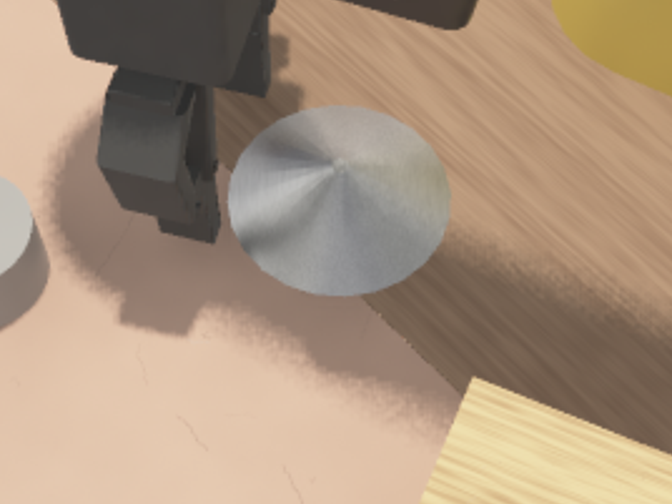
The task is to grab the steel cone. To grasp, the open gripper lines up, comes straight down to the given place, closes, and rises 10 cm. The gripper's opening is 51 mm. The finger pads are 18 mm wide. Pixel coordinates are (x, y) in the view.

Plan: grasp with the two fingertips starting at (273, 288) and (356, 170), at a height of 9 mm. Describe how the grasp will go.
A finger hits the steel cone on the way in.
